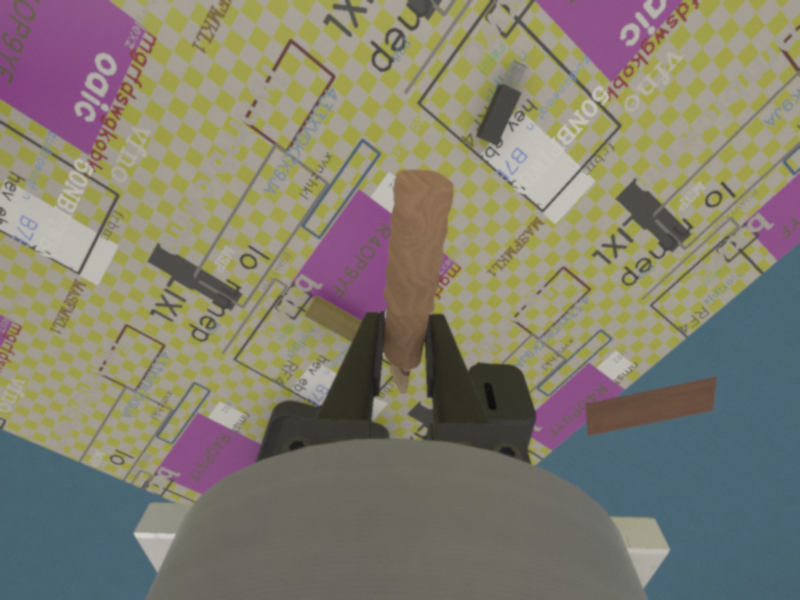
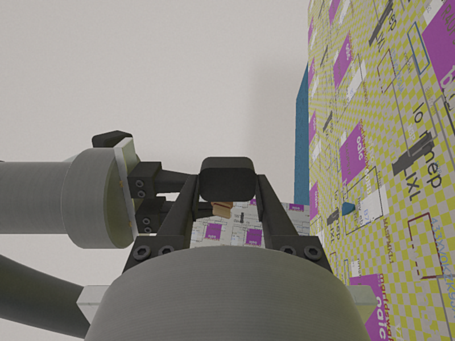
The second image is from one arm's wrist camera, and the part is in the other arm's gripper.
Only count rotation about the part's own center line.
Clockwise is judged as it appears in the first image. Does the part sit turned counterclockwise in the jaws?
yes

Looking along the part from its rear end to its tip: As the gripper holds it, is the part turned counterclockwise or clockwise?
counterclockwise

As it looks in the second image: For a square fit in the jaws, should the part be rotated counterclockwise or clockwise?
counterclockwise

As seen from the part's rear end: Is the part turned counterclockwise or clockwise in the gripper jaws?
counterclockwise

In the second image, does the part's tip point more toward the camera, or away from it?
toward
